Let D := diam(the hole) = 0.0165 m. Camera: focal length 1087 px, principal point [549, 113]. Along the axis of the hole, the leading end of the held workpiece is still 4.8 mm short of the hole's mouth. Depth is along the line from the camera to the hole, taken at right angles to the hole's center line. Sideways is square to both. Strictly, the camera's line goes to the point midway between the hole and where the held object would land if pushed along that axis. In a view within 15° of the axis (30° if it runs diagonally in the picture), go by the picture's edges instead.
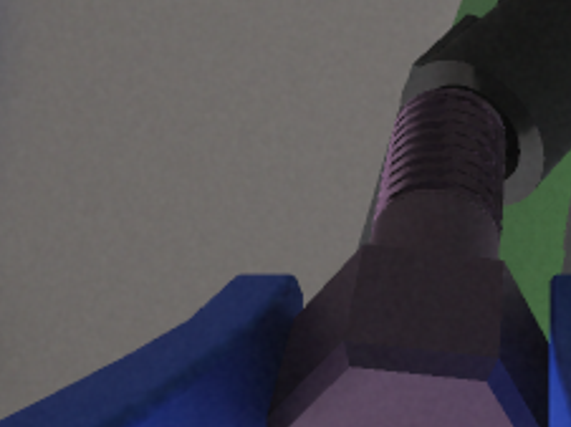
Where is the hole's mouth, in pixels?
[469, 135]

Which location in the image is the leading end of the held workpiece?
[450, 132]

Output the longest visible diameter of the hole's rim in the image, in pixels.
115 px

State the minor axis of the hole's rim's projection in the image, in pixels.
79 px

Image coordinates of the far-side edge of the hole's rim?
[441, 161]

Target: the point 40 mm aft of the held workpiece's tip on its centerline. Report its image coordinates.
[422, 345]

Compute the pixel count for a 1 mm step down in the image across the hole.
7.0

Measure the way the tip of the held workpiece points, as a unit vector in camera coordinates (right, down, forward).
[0.00, -0.56, 0.83]

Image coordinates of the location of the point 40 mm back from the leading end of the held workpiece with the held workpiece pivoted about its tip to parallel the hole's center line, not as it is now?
[255, 312]

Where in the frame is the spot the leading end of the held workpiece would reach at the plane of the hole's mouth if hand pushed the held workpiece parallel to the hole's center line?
[468, 116]

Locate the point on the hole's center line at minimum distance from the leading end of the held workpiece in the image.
[451, 152]

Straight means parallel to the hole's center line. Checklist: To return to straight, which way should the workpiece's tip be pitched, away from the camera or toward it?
The tip should be pitched 19° toward the camera.

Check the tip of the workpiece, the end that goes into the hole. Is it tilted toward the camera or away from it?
Away from it

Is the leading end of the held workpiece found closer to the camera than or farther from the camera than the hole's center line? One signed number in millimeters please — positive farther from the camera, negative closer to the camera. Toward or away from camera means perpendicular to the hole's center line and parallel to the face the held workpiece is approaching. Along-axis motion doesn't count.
-2.5

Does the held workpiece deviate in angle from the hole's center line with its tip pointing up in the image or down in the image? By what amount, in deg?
up, 22°

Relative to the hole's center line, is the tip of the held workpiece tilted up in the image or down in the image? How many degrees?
up, 22°
